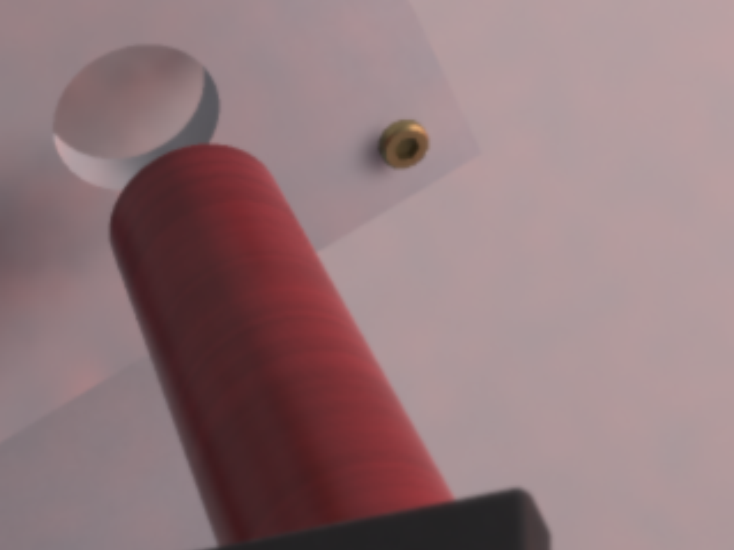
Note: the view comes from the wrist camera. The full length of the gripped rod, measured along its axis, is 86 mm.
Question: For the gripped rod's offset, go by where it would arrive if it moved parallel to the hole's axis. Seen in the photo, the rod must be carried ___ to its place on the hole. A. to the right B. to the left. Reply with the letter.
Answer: B

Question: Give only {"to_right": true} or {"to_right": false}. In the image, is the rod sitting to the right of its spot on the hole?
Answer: {"to_right": true}

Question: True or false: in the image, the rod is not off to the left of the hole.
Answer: True

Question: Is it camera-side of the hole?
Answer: No.

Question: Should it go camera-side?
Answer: Yes.

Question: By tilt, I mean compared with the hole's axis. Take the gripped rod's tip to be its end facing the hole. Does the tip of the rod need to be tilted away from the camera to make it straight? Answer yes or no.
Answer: no

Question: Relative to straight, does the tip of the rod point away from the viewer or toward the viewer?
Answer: away

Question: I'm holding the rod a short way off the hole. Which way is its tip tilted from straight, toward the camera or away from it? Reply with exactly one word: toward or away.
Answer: away
